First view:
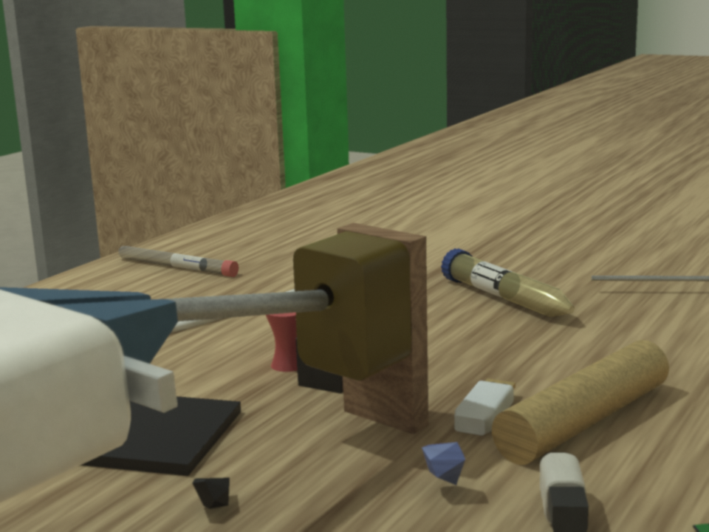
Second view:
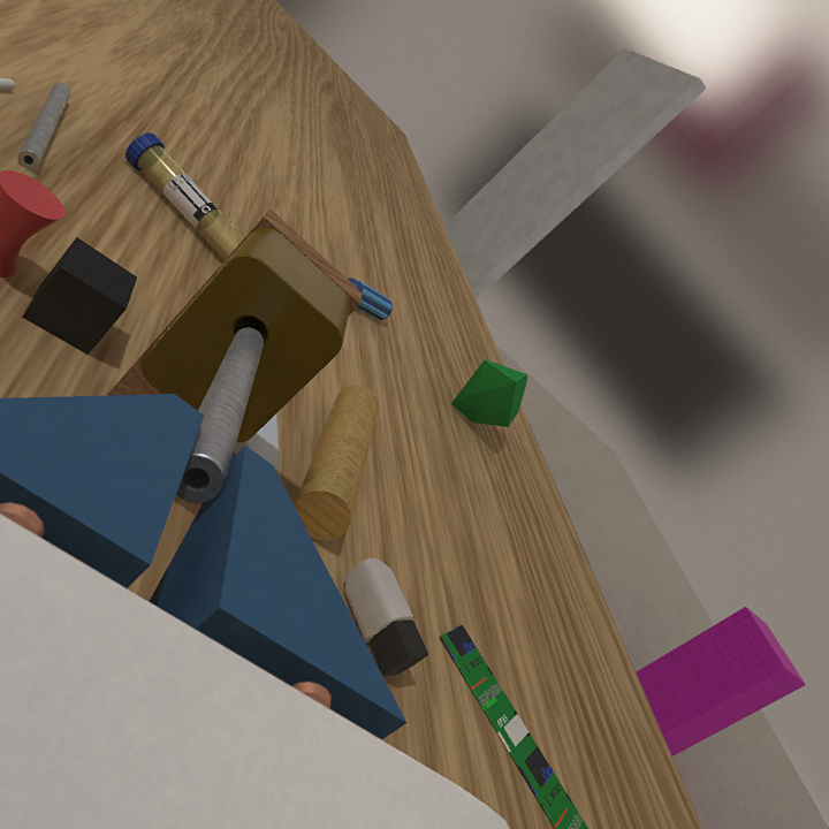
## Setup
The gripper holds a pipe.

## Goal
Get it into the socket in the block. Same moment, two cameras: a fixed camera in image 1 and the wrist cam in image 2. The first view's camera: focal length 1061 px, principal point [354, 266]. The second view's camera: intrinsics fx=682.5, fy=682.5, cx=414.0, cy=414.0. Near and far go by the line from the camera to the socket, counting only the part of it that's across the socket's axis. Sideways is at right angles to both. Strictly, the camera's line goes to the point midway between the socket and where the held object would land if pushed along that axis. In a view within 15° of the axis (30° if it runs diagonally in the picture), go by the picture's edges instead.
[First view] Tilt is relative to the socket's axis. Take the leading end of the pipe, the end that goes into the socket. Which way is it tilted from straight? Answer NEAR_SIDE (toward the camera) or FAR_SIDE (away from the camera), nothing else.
FAR_SIDE

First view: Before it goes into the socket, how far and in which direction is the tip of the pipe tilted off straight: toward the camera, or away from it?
4° away from the camera

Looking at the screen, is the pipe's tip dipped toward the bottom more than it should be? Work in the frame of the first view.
Yes

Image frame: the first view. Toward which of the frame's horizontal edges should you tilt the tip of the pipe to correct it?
Toward the top edge

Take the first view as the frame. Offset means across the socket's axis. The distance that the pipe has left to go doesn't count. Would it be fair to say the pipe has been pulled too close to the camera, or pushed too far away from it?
pulled

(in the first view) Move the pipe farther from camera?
Yes

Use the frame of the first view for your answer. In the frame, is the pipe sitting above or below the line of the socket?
Below

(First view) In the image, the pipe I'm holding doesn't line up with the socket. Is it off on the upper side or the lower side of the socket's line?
lower

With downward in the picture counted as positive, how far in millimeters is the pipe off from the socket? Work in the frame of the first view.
+1.3 mm
